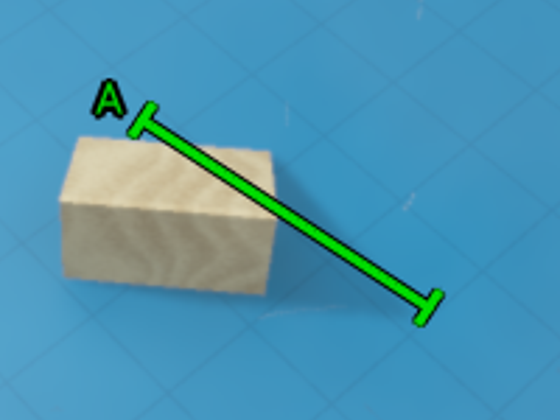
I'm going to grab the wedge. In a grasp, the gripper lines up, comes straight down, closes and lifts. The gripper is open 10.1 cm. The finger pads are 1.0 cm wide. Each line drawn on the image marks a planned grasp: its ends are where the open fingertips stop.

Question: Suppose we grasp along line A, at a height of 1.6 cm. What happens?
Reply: It slips out of the fingers as they lift.
